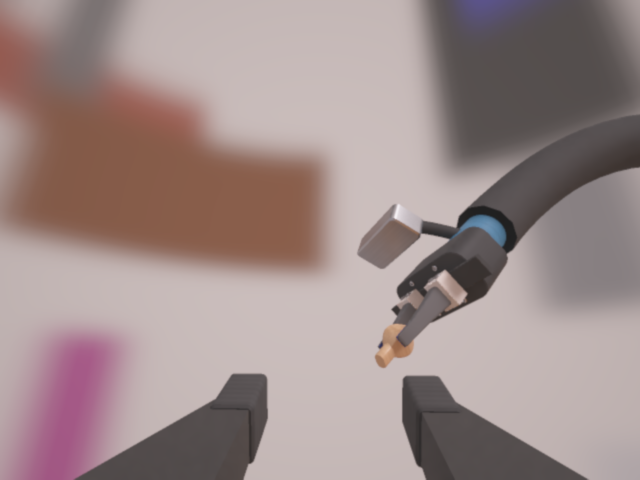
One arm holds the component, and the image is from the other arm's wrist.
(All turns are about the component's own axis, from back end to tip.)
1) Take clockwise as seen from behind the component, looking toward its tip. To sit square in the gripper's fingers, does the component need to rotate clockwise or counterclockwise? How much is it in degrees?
Clockwise, 30°
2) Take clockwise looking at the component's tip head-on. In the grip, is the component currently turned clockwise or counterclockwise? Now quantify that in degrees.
Clockwise, 30°
